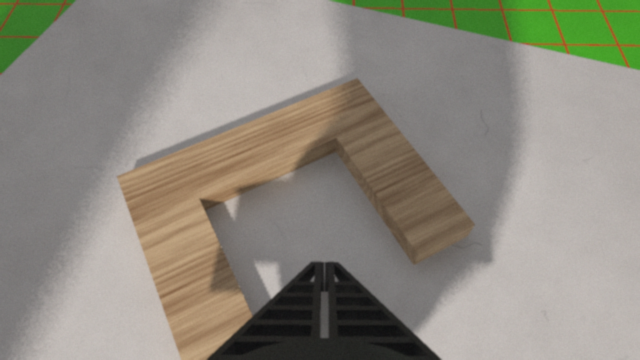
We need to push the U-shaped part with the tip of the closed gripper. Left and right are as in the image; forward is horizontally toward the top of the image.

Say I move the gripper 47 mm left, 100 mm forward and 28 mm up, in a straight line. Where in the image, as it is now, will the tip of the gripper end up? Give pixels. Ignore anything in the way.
(218, 31)

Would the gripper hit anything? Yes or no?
No

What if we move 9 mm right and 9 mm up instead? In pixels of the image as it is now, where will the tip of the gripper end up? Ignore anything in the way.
(349, 257)
